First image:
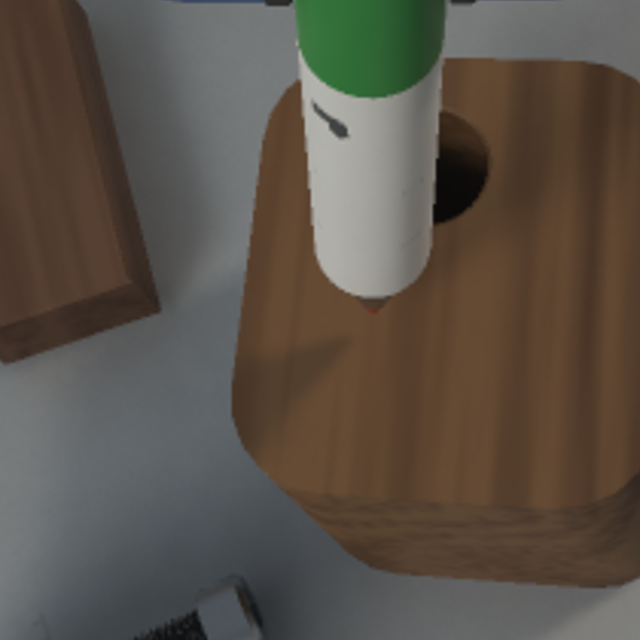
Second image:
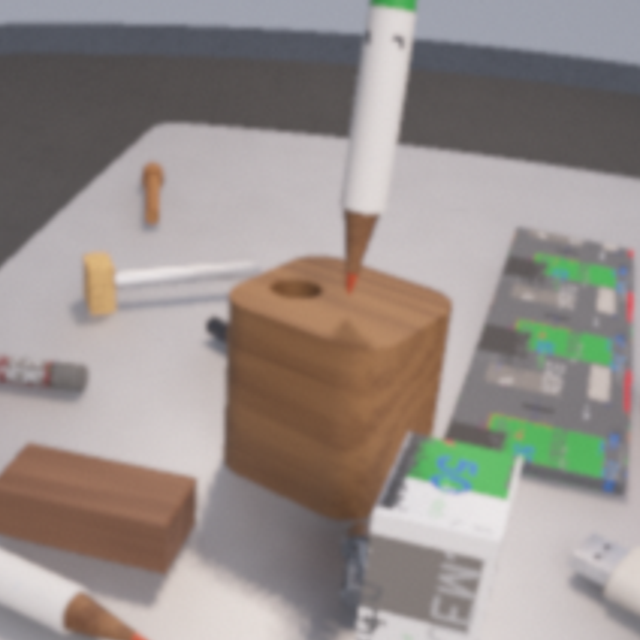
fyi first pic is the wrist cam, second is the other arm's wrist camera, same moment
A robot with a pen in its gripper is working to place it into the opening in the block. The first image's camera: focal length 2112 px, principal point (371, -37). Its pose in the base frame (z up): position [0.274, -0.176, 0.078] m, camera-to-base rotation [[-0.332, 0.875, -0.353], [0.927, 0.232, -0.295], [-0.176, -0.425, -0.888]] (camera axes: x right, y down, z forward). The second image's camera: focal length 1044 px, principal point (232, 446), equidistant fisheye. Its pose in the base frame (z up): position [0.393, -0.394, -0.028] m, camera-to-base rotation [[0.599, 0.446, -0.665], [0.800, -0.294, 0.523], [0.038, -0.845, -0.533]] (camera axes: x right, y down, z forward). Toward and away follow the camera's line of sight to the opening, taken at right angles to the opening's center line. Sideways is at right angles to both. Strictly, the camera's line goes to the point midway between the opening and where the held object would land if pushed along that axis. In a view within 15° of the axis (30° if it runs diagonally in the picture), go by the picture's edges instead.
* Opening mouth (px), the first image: (427, 165)
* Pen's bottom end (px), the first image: (373, 309)
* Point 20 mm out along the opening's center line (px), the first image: (396, 96)
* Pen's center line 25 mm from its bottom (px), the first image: (372, 227)
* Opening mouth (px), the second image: (296, 288)
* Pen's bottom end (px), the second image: (348, 293)
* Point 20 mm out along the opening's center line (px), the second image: (301, 213)
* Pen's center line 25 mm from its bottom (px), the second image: (364, 191)
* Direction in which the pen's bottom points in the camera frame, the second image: [-0.12, 0.91, 0.39]
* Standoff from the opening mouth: 5 mm
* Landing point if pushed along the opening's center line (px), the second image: (346, 312)
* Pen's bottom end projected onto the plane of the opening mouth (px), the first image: (381, 322)
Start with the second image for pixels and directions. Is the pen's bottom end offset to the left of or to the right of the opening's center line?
Right
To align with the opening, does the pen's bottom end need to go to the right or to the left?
Left
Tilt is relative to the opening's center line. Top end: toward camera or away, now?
away
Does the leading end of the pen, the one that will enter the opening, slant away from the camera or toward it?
toward
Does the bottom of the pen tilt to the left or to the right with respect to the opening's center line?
Left
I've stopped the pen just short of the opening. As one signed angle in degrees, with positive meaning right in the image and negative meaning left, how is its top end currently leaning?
4°
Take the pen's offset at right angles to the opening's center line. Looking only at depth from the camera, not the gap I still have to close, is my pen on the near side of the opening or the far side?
It's on the near side.
